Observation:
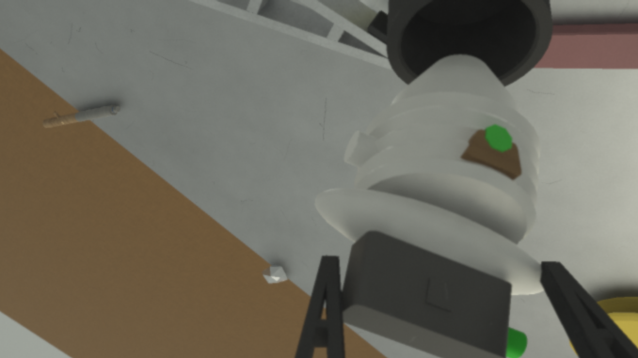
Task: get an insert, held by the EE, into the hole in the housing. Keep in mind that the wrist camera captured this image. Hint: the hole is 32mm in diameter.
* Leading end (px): (459,76)
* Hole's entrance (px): (466,43)
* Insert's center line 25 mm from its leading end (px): (447,153)
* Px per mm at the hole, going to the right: 4.3
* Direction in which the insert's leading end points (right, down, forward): [0.26, -0.86, 0.43]
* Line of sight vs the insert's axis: 46°
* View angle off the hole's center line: 44°
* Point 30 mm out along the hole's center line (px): (469,139)
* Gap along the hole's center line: 4 mm
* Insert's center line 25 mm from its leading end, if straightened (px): (461,155)
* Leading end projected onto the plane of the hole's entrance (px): (458,64)
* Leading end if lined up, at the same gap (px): (466,55)

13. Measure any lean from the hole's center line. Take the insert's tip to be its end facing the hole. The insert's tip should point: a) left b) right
a

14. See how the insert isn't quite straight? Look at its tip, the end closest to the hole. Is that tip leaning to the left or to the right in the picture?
Right

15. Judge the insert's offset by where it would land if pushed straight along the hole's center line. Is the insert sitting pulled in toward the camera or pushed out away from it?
Pushed out away from the camera, 7 mm.

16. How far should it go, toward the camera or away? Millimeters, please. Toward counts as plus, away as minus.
+7 mm
